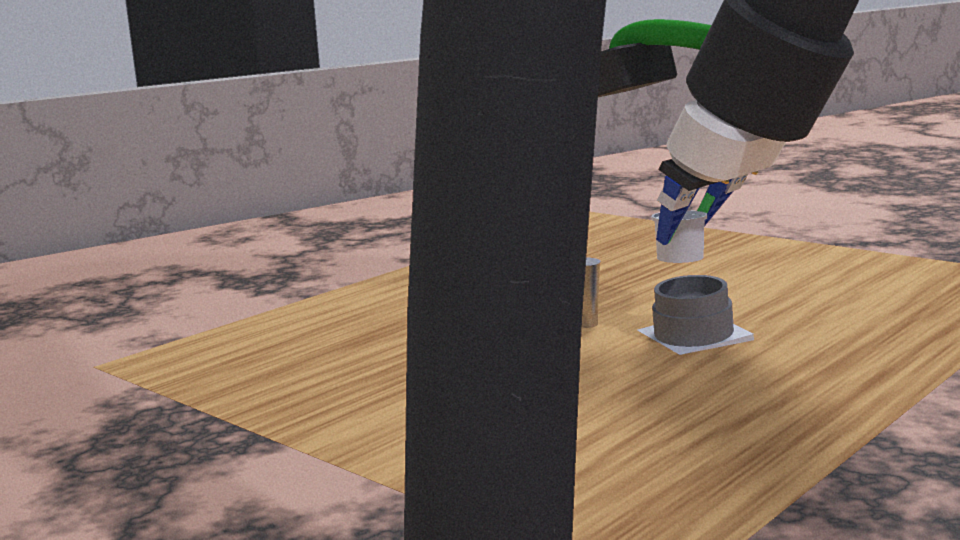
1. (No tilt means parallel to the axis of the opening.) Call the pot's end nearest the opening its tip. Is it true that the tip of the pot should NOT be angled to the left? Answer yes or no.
yes

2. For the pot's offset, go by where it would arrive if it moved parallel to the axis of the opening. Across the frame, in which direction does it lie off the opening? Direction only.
left

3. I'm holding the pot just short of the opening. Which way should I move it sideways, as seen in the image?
Right.

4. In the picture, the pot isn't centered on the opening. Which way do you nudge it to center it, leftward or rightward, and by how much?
Rightward, 5 mm

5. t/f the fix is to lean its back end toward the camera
true

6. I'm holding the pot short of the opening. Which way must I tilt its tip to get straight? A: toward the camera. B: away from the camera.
B

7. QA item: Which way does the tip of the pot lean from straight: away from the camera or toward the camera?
The tip leans 5° toward the camera.
